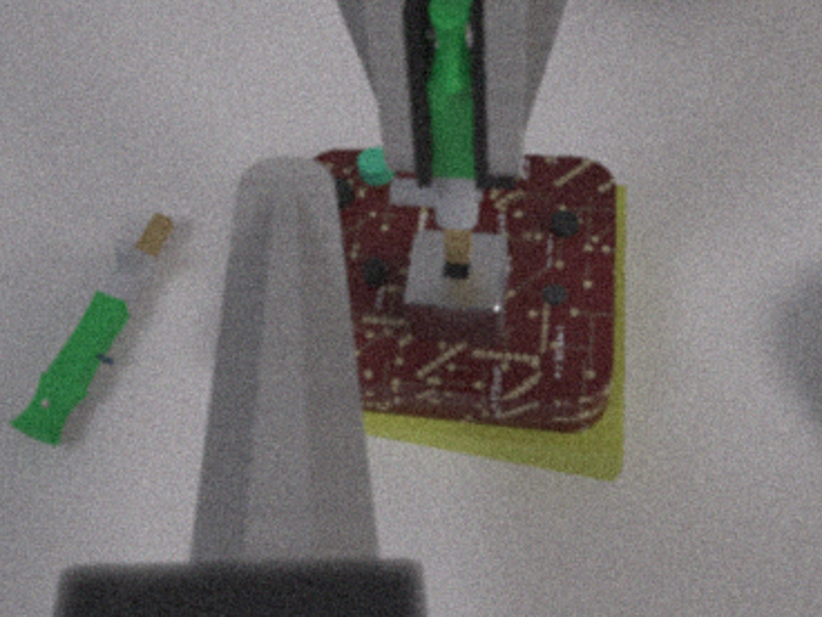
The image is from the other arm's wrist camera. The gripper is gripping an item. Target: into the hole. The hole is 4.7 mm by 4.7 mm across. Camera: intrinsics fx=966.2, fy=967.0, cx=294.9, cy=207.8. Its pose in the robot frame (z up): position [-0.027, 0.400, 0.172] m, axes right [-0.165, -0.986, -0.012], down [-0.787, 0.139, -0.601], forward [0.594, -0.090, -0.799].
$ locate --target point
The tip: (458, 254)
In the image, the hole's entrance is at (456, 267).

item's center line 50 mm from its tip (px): (452, 22)
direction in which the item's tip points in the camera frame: [0.14, 0.66, 0.73]
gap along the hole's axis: 2 mm
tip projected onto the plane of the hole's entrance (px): (459, 262)

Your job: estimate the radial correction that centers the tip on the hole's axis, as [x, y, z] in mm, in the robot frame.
[-0.9, 0.7, -0.1]

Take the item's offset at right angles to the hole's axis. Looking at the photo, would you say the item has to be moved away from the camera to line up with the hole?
No

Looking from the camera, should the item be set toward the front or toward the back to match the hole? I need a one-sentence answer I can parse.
It should be set toward the front.

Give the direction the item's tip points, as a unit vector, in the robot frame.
[-0.11, -0.11, -0.99]

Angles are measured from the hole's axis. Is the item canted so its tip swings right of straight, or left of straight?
Left

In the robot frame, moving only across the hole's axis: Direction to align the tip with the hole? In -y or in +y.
+y

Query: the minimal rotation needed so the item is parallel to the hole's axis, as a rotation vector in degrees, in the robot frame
[-3, -3, 1]

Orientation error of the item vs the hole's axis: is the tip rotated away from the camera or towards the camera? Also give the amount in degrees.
towards, 3°

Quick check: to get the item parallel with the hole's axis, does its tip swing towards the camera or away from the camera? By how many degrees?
away, 3°
